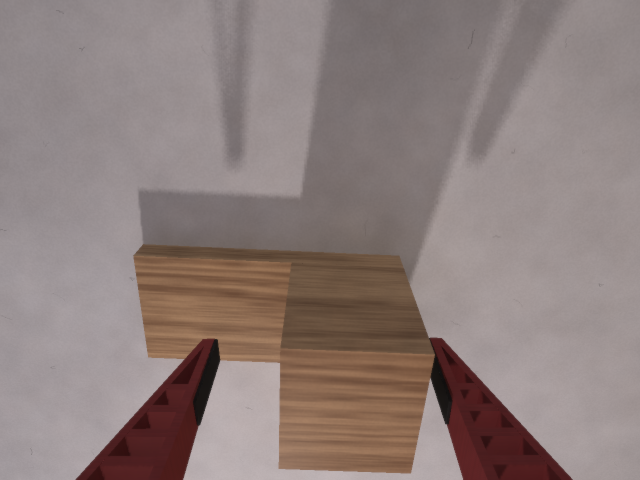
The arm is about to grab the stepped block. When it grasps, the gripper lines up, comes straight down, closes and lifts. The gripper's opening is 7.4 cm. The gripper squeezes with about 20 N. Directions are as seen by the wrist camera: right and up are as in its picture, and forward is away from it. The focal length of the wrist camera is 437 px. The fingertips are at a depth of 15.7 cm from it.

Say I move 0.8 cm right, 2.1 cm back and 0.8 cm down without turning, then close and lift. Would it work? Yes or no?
Yes

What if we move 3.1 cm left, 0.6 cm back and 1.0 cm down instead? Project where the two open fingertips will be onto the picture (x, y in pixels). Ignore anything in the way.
(123, 381) and (338, 381)

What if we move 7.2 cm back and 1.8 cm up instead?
(134, 347) and (514, 345)

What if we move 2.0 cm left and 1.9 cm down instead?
(163, 403) and (369, 402)

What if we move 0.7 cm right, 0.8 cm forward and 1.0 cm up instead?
(242, 317) and (439, 316)

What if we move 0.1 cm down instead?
(219, 353) and (425, 352)
